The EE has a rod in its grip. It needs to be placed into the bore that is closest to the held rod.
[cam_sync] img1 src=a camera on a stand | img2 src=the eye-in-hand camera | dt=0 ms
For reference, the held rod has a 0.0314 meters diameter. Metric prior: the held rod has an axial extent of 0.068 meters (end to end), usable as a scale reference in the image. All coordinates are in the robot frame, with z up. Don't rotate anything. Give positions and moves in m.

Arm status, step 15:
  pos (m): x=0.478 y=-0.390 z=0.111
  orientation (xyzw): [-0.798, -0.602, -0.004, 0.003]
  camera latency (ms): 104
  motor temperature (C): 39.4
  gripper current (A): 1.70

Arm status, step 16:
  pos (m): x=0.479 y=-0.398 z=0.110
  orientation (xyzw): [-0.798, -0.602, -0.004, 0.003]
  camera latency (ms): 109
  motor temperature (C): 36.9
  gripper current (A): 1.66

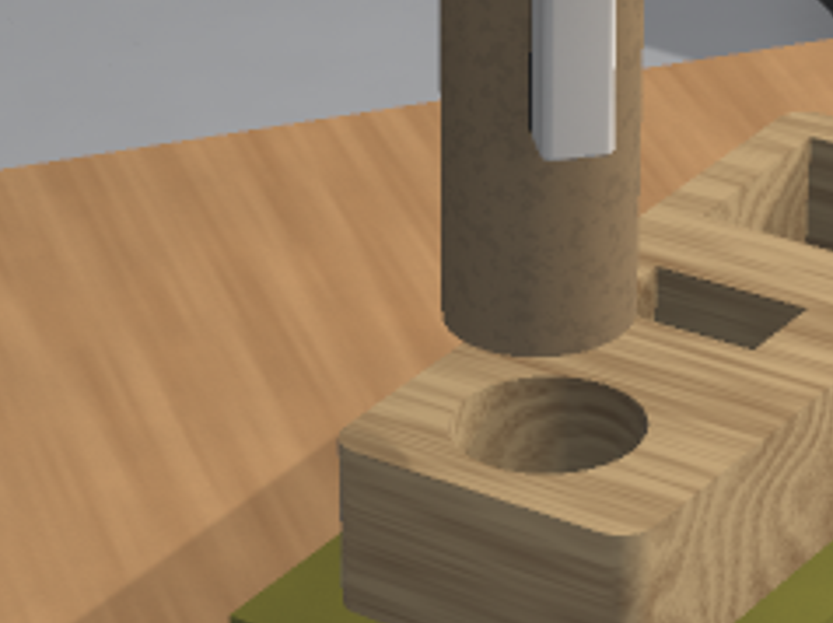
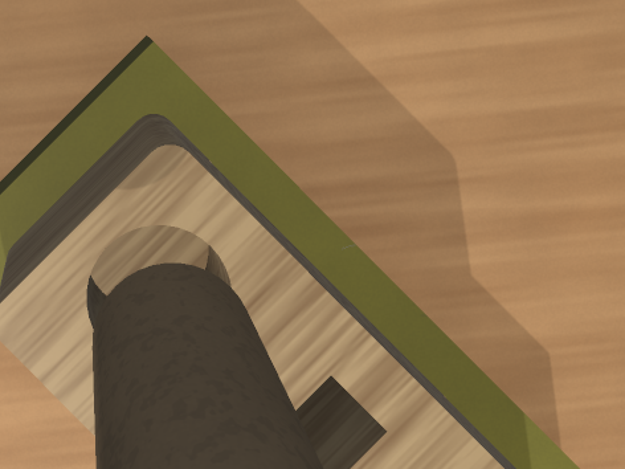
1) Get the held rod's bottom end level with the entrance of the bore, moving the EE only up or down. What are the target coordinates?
x=0.479 y=-0.398 z=0.089

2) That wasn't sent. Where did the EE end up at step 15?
x=0.478 y=-0.390 z=0.111
